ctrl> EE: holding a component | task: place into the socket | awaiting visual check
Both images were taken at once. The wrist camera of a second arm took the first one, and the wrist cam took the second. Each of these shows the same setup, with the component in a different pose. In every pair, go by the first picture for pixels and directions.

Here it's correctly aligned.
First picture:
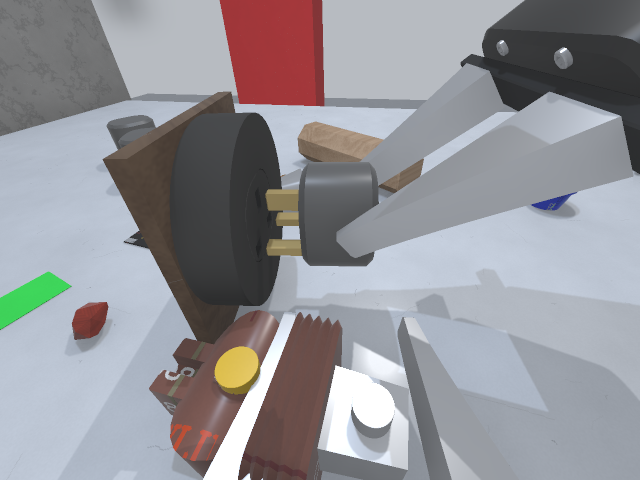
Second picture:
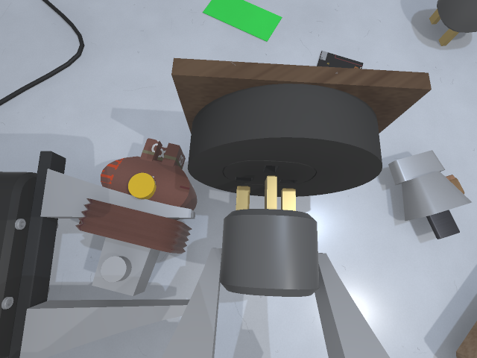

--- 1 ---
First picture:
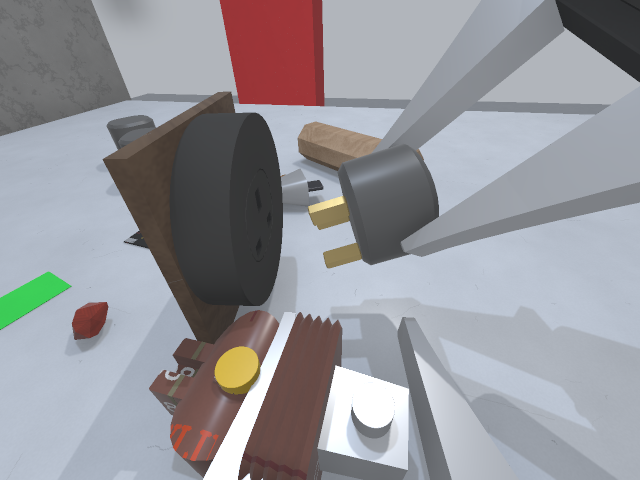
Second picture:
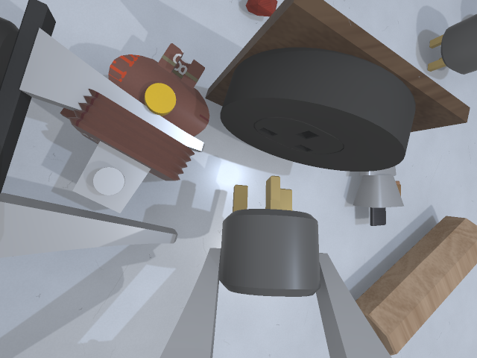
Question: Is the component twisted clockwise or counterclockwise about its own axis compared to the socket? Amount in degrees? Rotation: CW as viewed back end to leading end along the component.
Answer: counterclockwise, 15 deg

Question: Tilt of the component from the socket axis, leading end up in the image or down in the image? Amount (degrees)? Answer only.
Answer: down, 17 deg

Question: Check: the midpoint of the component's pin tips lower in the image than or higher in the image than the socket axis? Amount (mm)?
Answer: lower, 5.5 mm

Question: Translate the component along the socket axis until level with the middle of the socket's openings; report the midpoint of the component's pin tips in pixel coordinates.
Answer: (258, 227)

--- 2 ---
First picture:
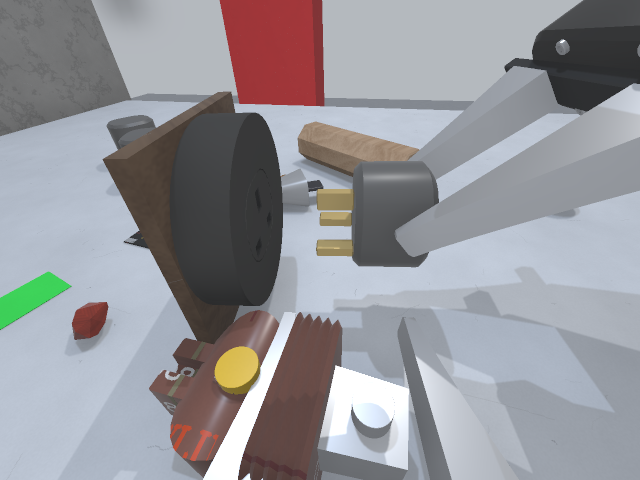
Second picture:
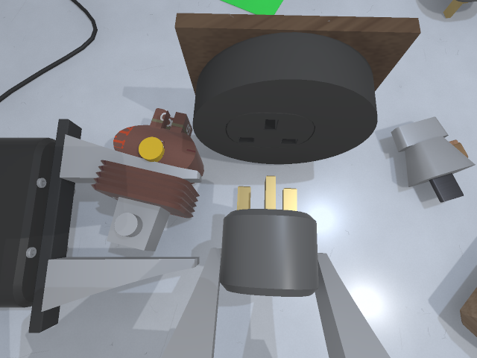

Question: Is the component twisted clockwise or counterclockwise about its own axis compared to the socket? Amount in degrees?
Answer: 0 deg

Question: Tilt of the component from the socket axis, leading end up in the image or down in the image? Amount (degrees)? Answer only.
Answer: 0 deg

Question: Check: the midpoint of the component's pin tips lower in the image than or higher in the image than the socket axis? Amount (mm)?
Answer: higher, 0.2 mm

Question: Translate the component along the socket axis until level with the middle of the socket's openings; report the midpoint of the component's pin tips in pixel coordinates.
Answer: (261, 214)

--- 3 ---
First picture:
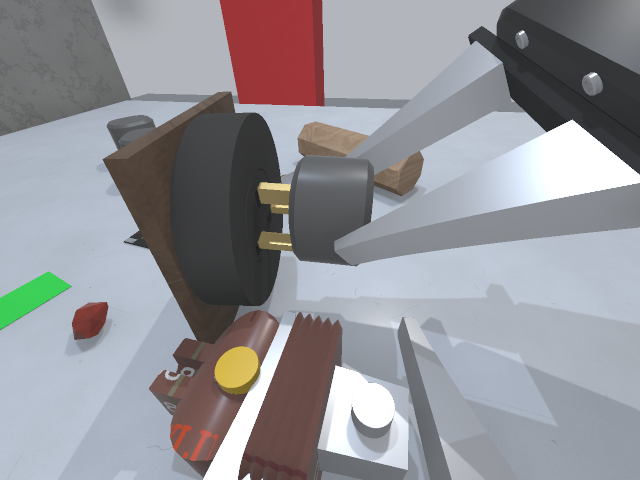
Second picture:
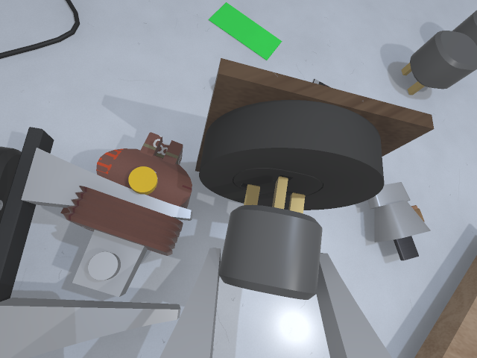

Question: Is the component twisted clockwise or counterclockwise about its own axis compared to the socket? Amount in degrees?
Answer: counterclockwise, 12 deg

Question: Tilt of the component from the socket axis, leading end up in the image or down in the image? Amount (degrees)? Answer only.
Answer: up, 4 deg

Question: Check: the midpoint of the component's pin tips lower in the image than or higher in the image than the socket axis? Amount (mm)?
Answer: higher, 3.8 mm

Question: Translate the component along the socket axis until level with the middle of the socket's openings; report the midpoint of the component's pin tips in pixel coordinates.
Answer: (259, 206)
